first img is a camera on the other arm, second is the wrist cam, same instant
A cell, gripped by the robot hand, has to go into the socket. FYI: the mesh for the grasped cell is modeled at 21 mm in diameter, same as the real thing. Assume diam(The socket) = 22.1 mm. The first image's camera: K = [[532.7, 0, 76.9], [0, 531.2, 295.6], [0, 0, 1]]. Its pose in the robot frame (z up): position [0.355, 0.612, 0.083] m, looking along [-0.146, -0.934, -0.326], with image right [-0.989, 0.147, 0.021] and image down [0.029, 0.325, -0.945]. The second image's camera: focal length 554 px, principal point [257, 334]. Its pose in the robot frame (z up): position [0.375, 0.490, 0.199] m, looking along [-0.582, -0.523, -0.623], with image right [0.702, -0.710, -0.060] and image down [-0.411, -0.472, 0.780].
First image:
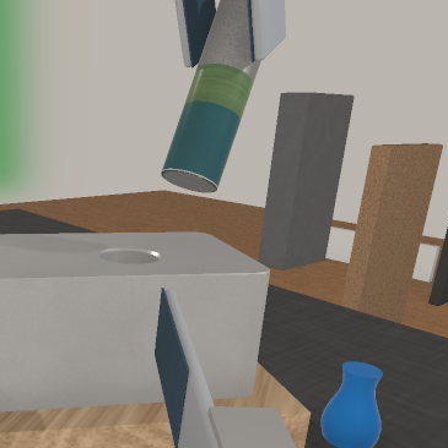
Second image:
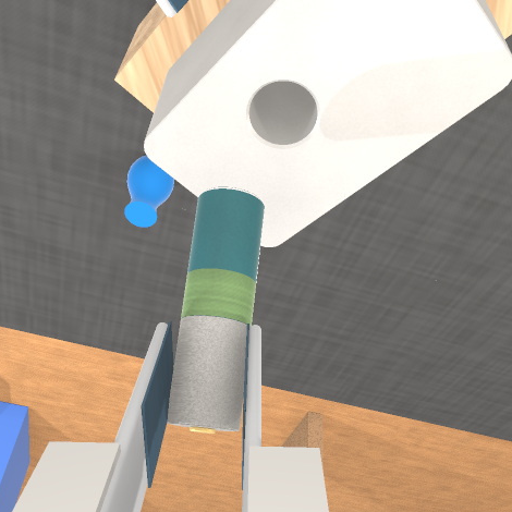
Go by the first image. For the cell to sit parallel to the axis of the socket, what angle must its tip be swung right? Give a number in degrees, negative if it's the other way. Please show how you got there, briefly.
Tip at [188, 182]
50 mm back along its center line: [232, 52]
If it were straight, that would be at [201, 29]
The difference has a component of 37.3 px right
At about 2.96 px/mm, that's 37.3 / 2.96 = 12.6 mm
Its back end leans asin(12.6 / 50) = 15° that way, so its tip points left
Answer: 15
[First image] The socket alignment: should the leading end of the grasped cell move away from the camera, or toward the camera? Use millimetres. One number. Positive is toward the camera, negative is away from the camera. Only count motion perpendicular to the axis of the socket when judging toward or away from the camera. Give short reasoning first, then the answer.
The first image: tip at [188, 182], socket at [129, 255]
The second image: tip at [231, 202], socket at [283, 116]
Let g be the gap along the axis, d the offset away from the first image's camera, and s the offset to the right in the first image
s ≈ 19.6 mm
In the first image it looks 27.2 mm out along the axis: 0.97 g + 0.25 d - 0.01 s = 27.2
In the second image it looks 25.8 mm out along the axis: 0.5 g + 0.76 d + 0.42 s = 25.8
Solving: g = 26.8 mm, d = 5.5 mm
Answer: 5.5
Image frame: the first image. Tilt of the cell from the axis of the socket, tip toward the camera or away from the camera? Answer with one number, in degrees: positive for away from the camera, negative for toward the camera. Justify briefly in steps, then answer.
If it were straight, the cell would be seen about 83° from end-on
It's seen about 105° from end-on
Its back end leans 105 - 83 = 22° away from the camera, so its tip points toward the camera
Answer: -22
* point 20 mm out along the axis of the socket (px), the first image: [132, 201]
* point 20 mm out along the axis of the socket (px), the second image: [281, 151]
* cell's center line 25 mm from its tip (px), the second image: [221, 278]
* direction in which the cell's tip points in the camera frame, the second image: [0.11, -0.97, 0.22]
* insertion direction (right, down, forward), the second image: [0.06, -0.78, 0.62]
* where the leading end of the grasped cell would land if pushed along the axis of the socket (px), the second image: [238, 152]
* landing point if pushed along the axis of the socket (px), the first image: [182, 254]
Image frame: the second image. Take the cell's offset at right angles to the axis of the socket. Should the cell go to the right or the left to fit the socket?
It should go to the right.
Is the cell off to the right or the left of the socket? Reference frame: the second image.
It's off to the left.
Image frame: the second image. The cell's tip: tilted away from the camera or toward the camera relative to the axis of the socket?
toward
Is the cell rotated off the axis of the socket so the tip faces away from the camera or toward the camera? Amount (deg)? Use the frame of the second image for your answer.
toward, 26 degrees
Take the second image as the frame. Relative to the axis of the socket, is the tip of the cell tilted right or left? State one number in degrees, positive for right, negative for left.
1
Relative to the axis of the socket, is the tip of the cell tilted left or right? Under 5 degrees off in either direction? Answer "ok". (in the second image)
ok
